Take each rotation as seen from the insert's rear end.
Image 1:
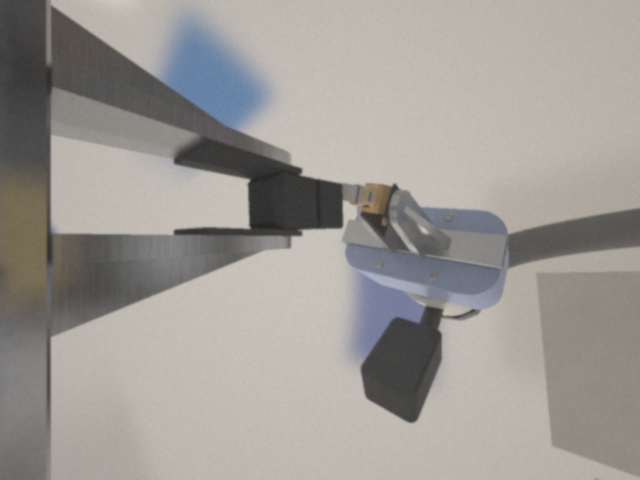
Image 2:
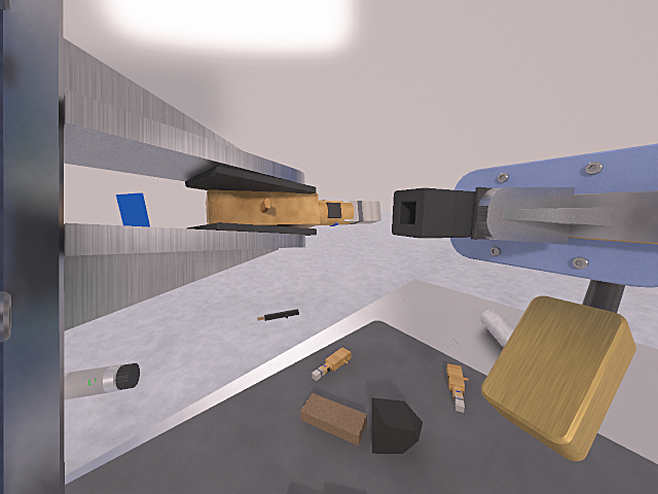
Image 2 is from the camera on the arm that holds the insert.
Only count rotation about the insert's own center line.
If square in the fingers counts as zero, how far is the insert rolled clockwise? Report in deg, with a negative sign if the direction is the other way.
-4
